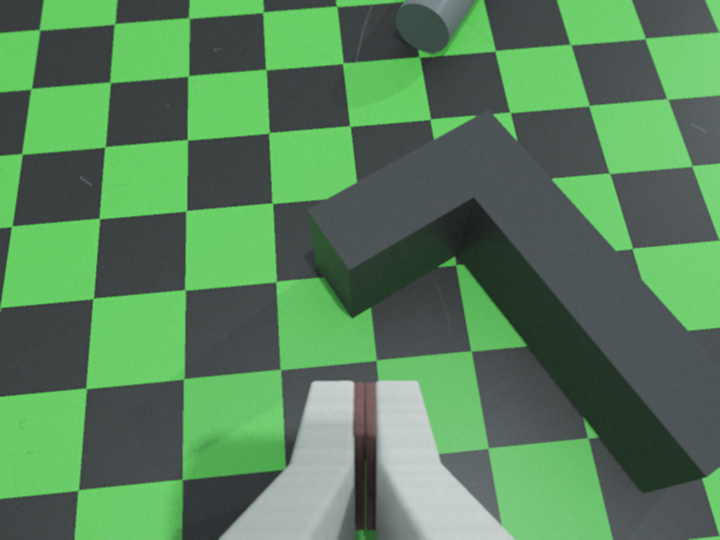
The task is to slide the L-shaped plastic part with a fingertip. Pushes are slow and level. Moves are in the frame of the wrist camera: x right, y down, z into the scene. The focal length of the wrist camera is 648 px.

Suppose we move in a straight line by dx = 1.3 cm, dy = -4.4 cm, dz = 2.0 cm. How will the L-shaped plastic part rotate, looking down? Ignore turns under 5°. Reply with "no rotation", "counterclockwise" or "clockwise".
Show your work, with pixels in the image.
The push goes from (365, 429) to (420, 216).
In the image, it goes mostly up.
The center of mass is at (515, 279). Projected to the push's height, it's at (512, 284).
The push's line passes left of the center of mass.
Pushing up, left of the center of mass, turns it clockwise.
Answer: clockwise

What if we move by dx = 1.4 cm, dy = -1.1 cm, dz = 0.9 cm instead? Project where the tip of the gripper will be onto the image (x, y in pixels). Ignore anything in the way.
(428, 366)

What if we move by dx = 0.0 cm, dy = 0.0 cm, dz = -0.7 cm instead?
(365, 437)

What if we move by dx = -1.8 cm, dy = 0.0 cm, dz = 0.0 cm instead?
(275, 429)
